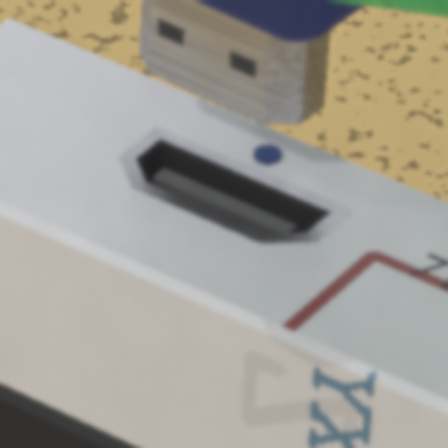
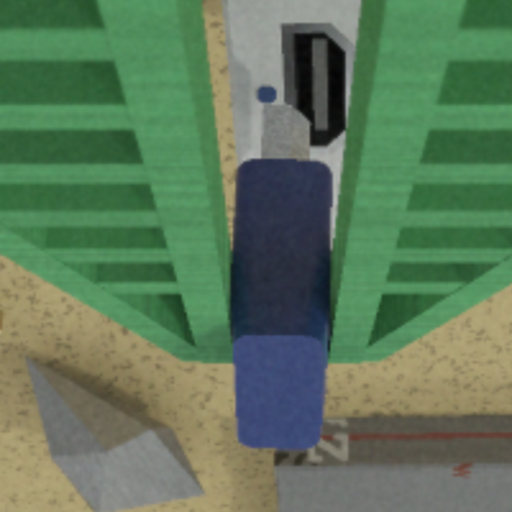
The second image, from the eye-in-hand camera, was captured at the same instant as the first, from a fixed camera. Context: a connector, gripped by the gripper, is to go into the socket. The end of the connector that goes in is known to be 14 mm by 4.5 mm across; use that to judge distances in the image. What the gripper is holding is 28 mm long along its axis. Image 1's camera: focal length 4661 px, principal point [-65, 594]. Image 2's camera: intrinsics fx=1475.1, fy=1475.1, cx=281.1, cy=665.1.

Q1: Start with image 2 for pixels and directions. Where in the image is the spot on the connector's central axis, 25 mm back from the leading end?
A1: [279, 364]
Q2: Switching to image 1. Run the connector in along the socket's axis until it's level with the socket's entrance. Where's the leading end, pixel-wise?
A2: [219, 155]
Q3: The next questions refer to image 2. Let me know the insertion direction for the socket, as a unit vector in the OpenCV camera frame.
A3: [0.01, -0.90, 0.43]
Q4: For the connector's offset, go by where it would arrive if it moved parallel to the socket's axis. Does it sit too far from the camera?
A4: Yes.
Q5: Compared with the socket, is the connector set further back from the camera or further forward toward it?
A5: Further back
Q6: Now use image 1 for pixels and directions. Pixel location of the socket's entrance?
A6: [224, 192]
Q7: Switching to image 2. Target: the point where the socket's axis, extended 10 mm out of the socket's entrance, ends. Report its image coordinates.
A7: [320, 168]
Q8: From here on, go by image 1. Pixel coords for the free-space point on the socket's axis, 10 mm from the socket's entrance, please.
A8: [231, 72]
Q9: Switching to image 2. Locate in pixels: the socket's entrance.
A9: [320, 92]
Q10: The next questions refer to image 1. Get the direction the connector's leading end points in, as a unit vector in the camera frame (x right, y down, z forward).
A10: [-0.01, 0.77, 0.64]
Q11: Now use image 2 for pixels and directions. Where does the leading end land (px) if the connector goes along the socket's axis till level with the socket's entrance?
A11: [287, 114]
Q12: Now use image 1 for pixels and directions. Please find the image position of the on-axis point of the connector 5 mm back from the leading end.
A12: [227, 25]
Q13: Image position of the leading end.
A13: [223, 86]
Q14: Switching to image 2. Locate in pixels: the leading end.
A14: [286, 158]
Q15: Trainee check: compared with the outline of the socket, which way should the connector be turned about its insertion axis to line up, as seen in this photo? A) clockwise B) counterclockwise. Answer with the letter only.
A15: B
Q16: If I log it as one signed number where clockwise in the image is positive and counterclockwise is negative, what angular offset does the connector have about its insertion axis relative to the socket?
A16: 2.4°
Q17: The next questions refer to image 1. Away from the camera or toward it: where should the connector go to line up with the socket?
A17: Toward it
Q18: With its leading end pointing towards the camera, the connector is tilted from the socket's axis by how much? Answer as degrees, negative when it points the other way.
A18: +0.7
